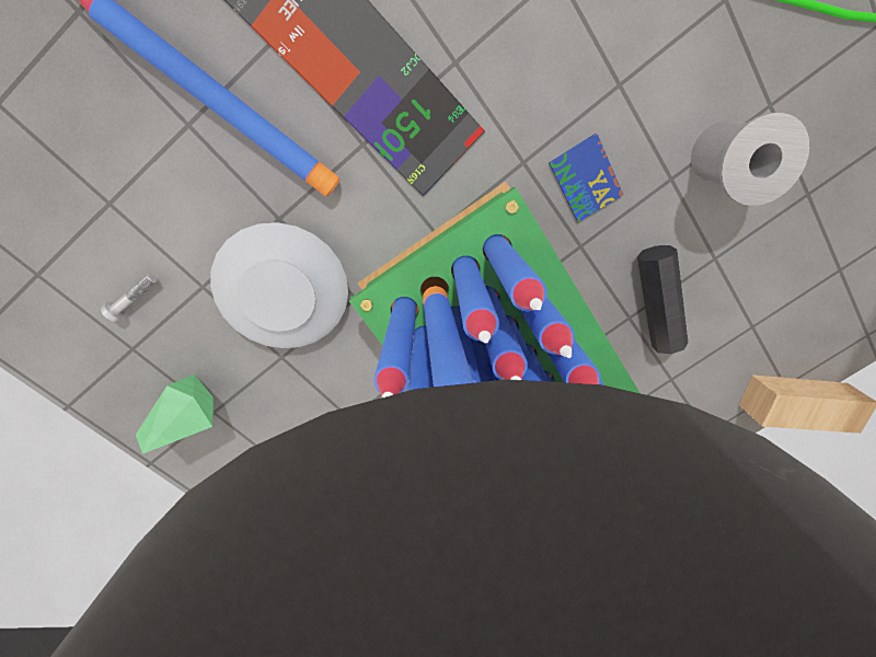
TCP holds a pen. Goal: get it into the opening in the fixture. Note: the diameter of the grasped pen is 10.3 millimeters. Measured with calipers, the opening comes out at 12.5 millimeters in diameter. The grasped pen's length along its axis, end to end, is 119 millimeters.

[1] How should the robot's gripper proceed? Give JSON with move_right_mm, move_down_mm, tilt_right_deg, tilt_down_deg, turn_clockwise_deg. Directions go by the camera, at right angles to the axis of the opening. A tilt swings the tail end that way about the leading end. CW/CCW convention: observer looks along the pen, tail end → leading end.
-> {"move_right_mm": -0.2, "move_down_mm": -1.8, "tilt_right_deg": -3, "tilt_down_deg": 0, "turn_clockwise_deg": 0}

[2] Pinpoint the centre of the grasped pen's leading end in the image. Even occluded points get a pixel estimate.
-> (435, 297)

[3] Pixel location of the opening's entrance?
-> (434, 290)

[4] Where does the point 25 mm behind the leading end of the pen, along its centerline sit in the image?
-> (438, 315)

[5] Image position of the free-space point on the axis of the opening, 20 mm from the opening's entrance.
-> (434, 303)

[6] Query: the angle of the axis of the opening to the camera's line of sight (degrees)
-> 14

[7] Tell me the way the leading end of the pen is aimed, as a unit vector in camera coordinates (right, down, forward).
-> [-0.06, -0.32, 0.95]

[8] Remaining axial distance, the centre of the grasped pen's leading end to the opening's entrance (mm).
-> Unclear from nearly end-on: probably 0 to 15 mm. A look from the side would settle it.

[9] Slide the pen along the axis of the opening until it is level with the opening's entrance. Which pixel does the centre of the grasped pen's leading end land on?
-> (435, 294)

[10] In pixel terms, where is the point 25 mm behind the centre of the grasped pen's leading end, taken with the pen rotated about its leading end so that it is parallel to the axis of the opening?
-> (435, 315)
